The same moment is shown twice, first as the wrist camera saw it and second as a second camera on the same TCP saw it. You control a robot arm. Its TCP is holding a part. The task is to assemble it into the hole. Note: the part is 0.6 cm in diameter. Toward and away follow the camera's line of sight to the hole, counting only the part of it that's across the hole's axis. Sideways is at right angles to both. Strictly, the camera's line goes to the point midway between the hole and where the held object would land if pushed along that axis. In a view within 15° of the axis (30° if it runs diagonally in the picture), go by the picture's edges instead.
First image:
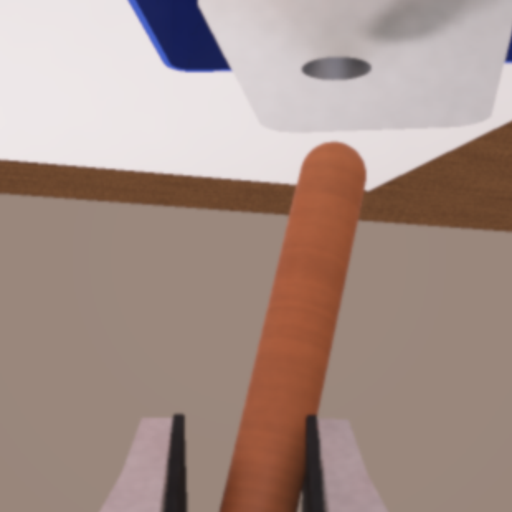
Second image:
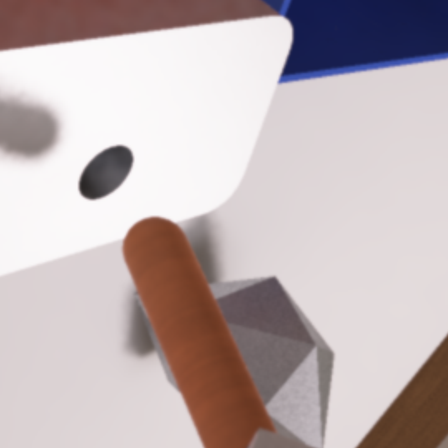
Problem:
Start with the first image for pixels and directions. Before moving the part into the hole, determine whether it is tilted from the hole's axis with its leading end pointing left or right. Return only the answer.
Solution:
Right

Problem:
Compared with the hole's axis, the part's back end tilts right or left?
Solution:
Left

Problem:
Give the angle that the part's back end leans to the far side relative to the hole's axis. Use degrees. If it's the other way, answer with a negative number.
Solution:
-15

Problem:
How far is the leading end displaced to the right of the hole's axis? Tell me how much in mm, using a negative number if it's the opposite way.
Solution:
0

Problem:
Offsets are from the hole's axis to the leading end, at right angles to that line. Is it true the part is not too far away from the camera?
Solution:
Yes

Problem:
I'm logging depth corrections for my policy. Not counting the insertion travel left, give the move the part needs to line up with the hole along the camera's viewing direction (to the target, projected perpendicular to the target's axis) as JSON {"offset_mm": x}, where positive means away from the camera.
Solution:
{"offset_mm": 2}

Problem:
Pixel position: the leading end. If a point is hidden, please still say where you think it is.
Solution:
x=339, y=146

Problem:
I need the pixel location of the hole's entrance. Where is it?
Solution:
x=336, y=68

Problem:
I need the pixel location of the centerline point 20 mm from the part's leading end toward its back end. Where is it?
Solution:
x=293, y=351

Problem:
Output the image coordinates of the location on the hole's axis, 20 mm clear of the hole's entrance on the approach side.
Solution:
x=337, y=280

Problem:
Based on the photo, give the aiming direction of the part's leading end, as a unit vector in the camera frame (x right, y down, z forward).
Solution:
[0.22, -0.90, 0.38]

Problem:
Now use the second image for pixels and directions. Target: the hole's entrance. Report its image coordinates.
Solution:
x=106, y=172

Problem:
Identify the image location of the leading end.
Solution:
x=144, y=223

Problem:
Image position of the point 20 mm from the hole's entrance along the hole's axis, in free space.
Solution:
x=241, y=302

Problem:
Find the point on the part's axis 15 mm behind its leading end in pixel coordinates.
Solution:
x=203, y=357

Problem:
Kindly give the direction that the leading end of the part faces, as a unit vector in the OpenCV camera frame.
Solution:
[-0.42, -0.79, 0.44]

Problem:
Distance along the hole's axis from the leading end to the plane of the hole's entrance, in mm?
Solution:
8 mm

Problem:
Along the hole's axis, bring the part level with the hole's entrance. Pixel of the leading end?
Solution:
x=92, y=173

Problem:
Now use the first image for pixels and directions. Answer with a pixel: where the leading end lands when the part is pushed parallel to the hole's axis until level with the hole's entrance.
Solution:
x=338, y=62

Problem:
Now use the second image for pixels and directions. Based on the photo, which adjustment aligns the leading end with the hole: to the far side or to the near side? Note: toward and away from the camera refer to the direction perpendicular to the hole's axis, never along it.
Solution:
Far side

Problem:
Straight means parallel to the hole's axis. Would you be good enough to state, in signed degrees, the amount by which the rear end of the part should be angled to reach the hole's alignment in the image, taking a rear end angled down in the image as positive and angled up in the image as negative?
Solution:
-18°

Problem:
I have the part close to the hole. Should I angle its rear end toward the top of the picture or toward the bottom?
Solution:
Top
